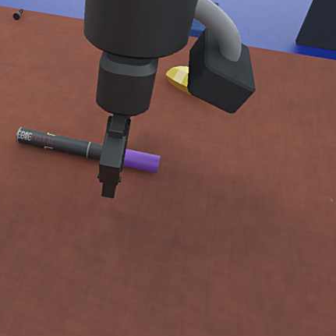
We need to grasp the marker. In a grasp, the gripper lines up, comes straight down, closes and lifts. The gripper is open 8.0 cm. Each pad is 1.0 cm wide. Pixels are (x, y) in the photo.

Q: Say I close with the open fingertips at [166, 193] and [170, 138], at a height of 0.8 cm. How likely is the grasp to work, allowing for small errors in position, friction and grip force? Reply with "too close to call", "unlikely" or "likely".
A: unlikely
